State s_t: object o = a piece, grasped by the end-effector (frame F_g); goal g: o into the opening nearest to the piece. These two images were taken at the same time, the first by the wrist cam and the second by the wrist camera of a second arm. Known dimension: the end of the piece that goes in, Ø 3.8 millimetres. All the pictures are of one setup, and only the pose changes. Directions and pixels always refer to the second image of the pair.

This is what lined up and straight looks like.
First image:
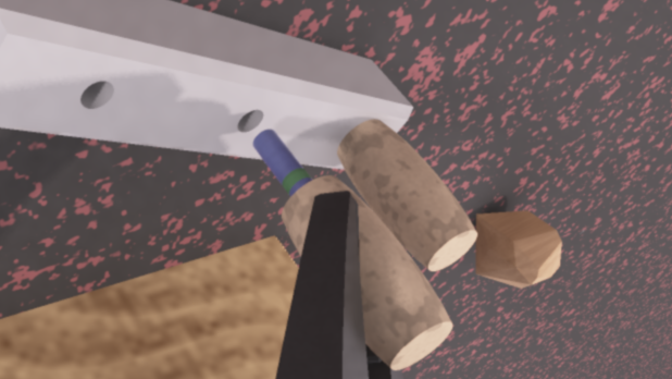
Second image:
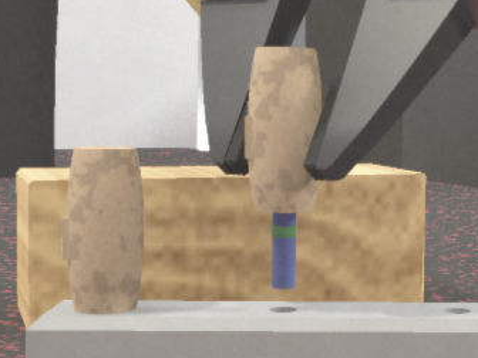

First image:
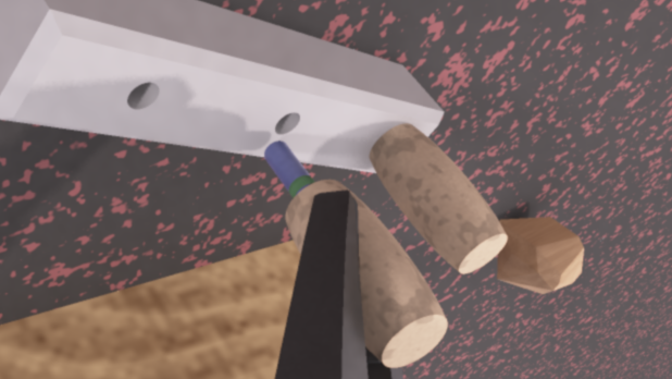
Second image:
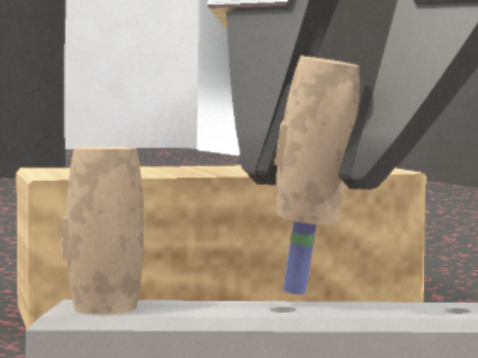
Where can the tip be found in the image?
(294, 291)

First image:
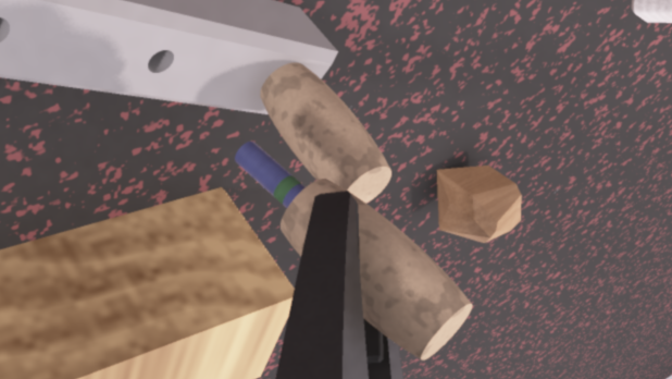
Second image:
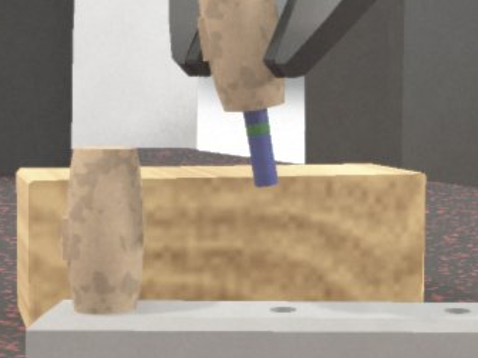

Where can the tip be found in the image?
(266, 184)

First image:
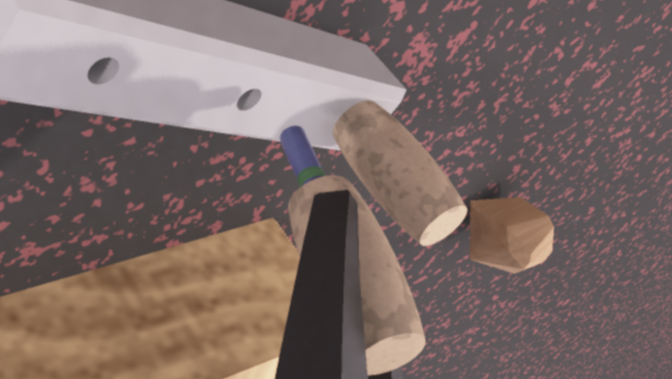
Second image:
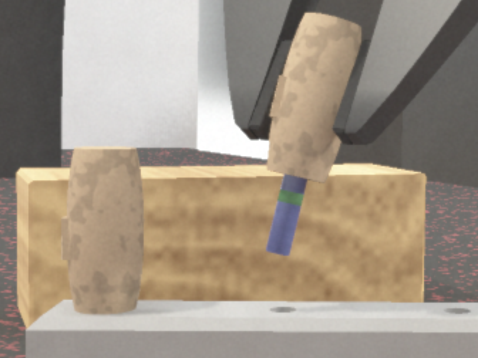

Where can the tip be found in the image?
(277, 253)

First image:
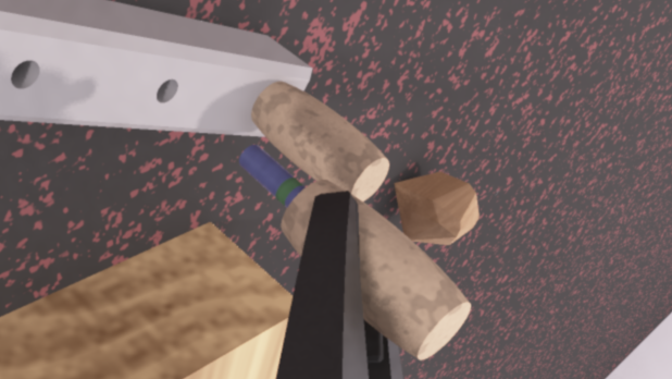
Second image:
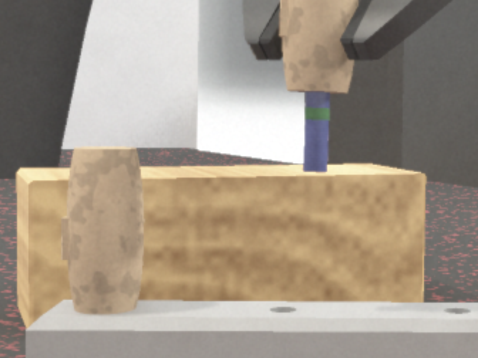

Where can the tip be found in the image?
(314, 171)

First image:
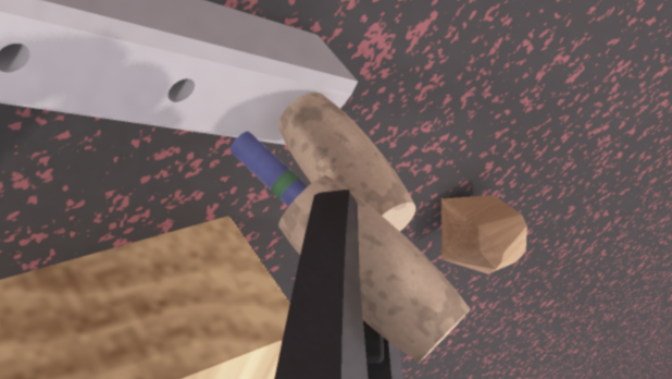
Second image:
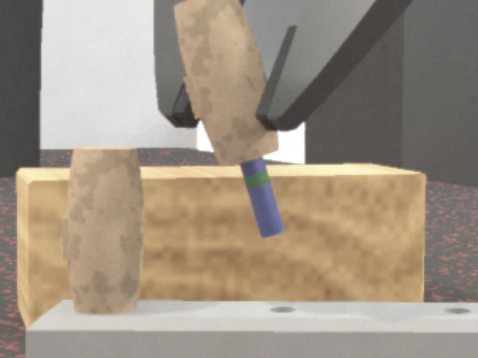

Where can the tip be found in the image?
(272, 234)
